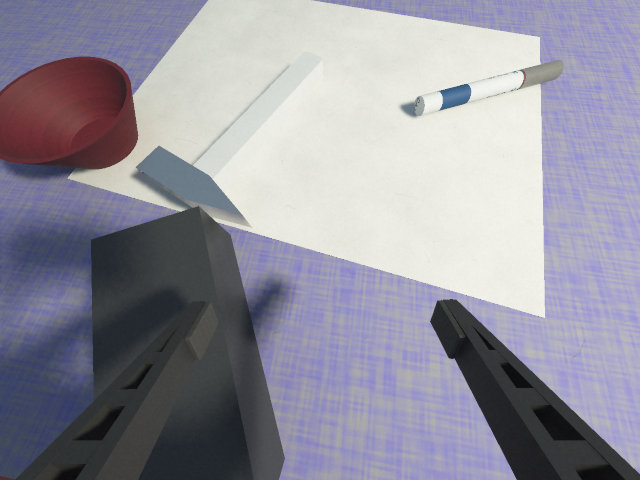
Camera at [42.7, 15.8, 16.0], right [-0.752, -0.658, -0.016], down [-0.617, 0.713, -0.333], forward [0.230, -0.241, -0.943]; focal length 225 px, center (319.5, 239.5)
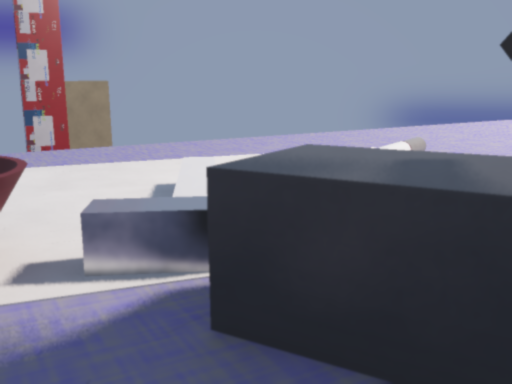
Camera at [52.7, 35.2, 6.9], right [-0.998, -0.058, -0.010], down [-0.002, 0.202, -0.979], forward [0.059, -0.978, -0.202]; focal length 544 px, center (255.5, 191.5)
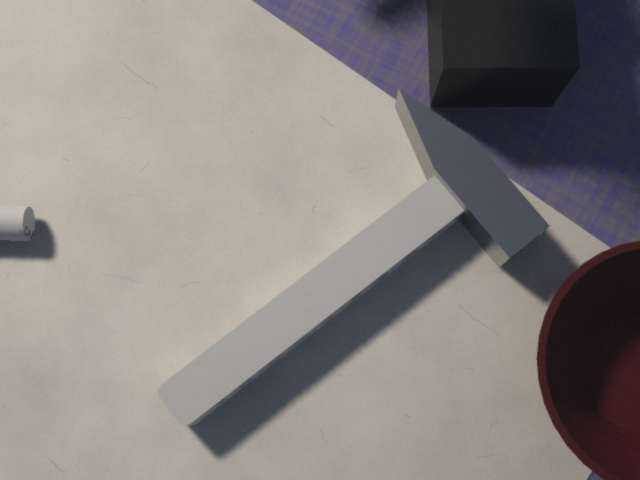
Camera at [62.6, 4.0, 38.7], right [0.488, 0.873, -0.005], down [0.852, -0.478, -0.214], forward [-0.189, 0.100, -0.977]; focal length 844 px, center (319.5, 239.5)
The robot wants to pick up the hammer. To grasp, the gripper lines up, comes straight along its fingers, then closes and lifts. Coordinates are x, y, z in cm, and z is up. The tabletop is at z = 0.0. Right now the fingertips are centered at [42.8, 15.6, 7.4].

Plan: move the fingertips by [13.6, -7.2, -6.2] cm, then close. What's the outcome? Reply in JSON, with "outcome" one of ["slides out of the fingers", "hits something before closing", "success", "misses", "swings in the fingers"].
{"outcome": "success"}

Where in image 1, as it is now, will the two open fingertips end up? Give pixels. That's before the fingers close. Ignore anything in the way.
[210, 135] and [304, 133]

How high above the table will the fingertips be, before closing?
1.2 cm
